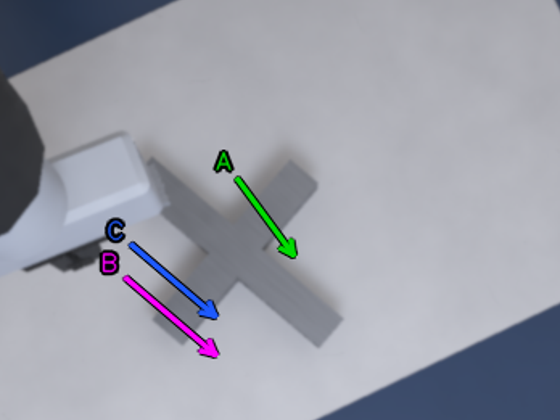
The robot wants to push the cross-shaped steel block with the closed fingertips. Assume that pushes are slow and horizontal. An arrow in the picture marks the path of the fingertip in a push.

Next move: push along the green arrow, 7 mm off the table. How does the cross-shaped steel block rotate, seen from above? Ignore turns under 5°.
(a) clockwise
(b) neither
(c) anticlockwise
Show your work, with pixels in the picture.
The push goes from (237, 179) to (293, 254).
In the picture, it goes mostly down.
The center of mass is at (236, 253).
The push's line passes right of the center of mass.
Pushing down, right of the center of mass, turns it clockwise.
Answer: a
